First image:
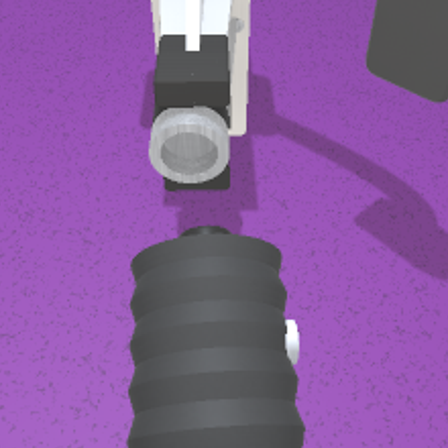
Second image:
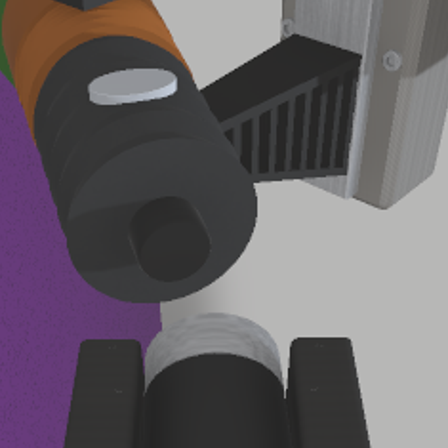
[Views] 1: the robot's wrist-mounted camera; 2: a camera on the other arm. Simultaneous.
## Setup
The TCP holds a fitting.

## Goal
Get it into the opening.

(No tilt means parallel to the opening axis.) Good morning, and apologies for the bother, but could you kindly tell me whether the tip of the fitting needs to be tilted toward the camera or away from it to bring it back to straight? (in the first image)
Away
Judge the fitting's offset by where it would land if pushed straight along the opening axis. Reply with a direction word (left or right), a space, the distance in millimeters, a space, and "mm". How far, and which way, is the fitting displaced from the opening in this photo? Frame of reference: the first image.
right 4 mm
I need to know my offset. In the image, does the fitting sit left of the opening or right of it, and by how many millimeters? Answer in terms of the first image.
Right of it, 4 mm
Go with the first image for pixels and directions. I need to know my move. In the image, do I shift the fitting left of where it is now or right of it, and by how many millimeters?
Left of it, 4 mm
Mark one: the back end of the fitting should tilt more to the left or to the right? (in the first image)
left
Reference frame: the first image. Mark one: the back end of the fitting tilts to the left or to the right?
right
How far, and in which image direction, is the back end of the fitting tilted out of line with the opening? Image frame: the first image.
4° to the right
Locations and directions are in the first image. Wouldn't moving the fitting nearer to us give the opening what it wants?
Yes
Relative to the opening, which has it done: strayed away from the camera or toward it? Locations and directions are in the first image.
away
